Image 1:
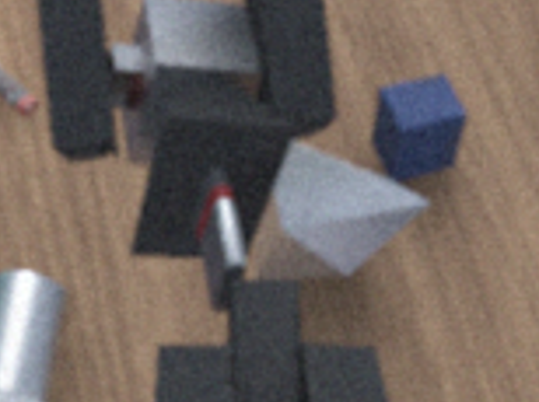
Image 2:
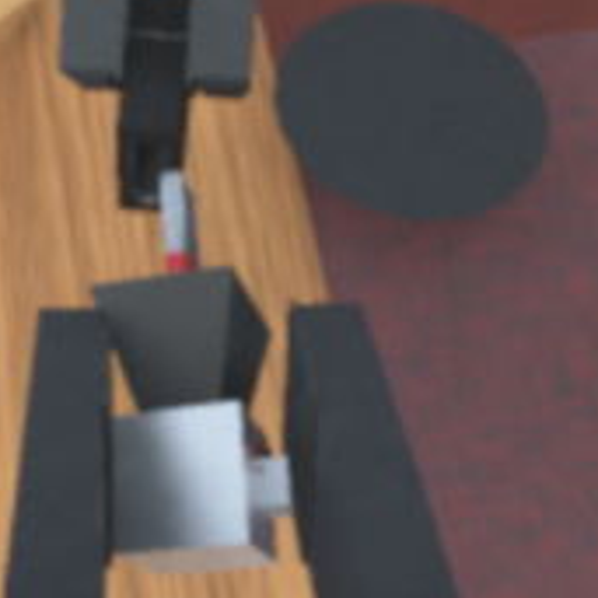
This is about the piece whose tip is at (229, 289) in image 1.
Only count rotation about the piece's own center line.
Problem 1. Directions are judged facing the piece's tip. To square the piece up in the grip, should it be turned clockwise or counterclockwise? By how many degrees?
16 deg counterclockwise
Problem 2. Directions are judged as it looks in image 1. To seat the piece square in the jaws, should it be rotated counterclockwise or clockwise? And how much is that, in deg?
16 deg counterclockwise
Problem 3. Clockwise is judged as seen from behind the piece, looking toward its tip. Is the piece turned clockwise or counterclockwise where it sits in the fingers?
counterclockwise
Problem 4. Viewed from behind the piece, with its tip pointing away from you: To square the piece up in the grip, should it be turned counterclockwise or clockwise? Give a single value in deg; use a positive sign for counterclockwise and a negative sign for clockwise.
-16
